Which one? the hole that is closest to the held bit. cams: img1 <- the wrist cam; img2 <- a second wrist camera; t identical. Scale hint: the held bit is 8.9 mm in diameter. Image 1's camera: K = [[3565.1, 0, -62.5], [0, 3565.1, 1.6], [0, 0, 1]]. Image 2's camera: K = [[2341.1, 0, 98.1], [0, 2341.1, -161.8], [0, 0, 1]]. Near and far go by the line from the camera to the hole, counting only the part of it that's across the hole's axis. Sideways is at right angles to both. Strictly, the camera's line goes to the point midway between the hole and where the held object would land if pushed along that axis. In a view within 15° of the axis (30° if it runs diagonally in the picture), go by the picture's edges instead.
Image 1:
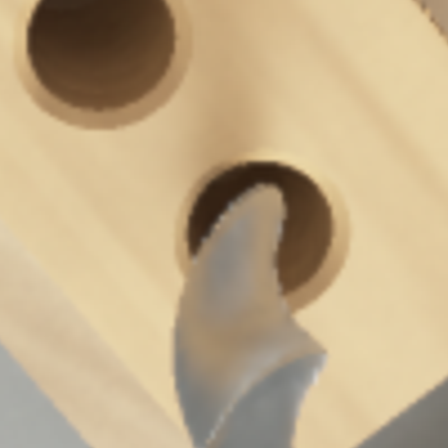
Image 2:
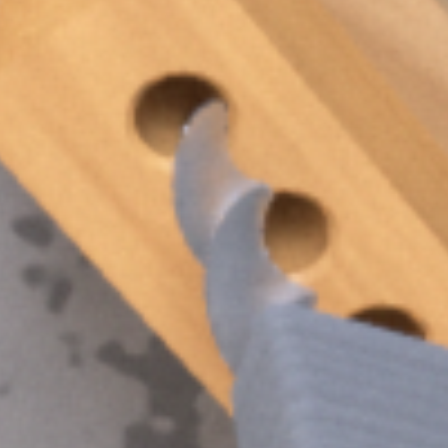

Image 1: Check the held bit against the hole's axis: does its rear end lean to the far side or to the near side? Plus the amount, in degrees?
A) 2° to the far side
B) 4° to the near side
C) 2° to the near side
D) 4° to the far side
D

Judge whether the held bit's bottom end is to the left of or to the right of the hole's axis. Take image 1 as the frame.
left

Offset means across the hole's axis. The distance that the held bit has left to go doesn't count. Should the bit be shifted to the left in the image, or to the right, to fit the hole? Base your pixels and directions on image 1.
It should be shifted to the right.

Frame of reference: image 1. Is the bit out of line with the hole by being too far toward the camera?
Yes

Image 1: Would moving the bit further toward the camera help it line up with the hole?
No
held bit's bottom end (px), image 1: [241, 245]
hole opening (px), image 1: [262, 236]
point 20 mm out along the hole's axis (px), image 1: [317, 352]
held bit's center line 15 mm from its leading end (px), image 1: [250, 363]
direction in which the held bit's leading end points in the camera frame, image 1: [0.04, -0.38, 0.92]
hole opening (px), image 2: [182, 122]
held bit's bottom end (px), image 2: [201, 141]
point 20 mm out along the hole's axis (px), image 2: [185, 228]
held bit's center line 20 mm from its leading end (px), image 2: [231, 223]
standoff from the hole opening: 0.30 cm
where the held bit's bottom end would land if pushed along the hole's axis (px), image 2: [200, 127]
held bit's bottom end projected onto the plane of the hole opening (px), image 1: [234, 229]
